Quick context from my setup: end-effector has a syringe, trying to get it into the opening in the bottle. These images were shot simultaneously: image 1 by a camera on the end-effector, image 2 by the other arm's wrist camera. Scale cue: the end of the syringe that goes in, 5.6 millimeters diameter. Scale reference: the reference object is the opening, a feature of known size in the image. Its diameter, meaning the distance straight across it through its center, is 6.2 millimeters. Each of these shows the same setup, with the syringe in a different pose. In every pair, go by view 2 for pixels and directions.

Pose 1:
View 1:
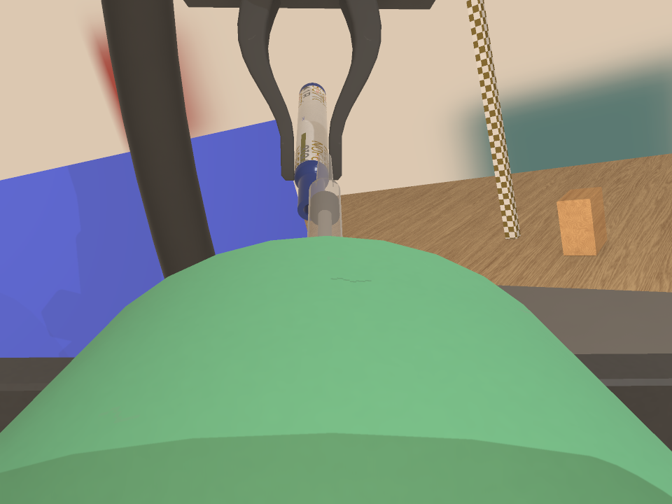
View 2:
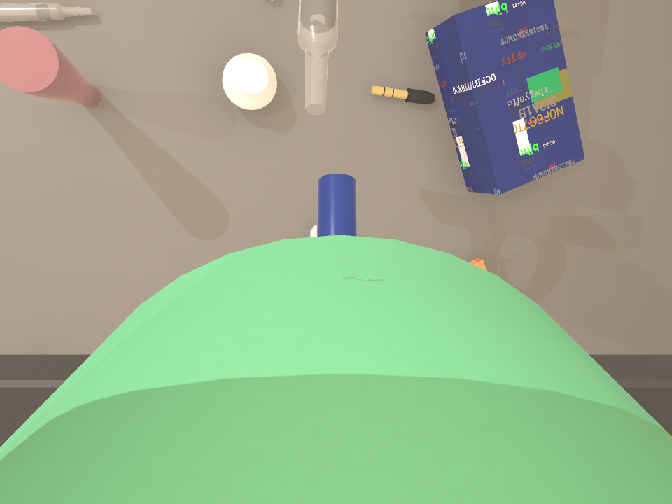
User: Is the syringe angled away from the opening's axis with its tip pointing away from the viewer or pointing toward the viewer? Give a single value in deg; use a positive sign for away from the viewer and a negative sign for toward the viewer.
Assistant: 0
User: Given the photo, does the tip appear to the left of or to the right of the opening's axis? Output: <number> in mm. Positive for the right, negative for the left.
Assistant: -6
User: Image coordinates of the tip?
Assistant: (315, 109)
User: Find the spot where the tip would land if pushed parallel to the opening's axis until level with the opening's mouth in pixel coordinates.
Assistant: (315, 130)

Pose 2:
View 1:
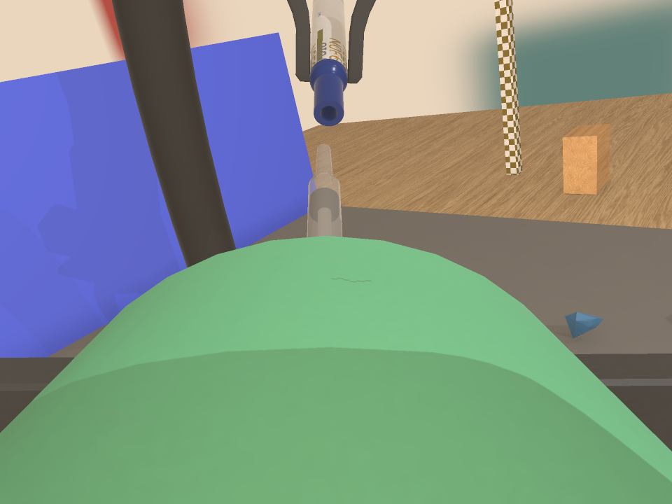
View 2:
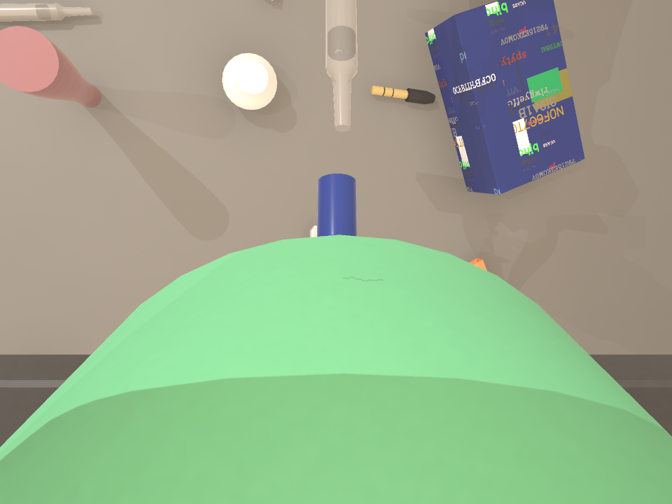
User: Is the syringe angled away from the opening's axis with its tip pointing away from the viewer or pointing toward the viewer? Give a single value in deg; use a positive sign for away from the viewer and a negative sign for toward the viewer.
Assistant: 5
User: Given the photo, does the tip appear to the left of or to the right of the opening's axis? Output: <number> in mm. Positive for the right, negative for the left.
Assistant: 2
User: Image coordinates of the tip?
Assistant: (342, 128)
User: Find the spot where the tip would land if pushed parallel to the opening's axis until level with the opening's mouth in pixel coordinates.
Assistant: (342, 184)
